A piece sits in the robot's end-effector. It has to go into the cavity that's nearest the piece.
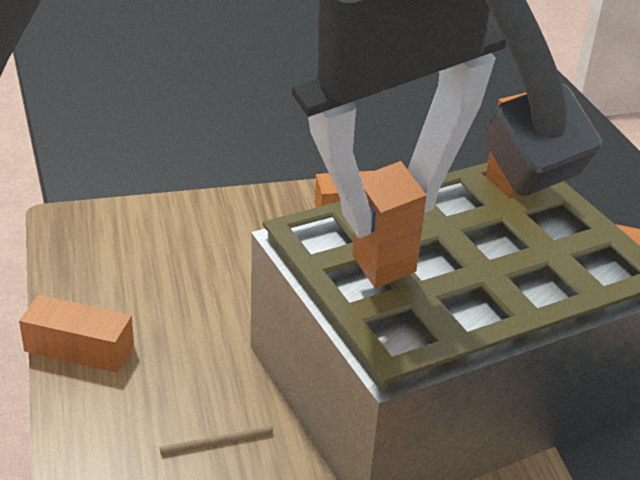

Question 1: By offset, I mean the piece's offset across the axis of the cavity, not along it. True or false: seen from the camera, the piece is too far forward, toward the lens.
False
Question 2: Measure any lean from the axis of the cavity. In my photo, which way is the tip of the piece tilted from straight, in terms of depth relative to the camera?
Away from the camera
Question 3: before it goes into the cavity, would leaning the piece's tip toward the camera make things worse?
no
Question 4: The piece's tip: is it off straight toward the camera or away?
Away, by 14.0°.
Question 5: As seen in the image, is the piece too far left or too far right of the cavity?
Too far right
